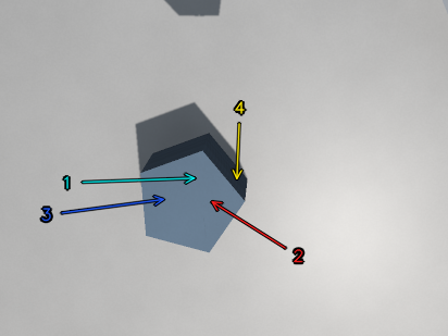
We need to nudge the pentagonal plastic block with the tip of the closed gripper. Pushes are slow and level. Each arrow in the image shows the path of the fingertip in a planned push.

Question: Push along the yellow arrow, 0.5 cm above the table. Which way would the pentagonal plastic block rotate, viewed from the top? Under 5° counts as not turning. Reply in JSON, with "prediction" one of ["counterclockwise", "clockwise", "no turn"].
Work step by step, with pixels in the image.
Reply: The push goes from [239, 123] to [236, 178].
In the image, it goes mostly down.
The center of mass is at [192, 191]. Projected to the push's height, it's at [194, 184].
The push's line passes right of the center of mass.
Pushing down, right of the center of mass, turns it clockwise.
Answer: {"prediction": "clockwise"}
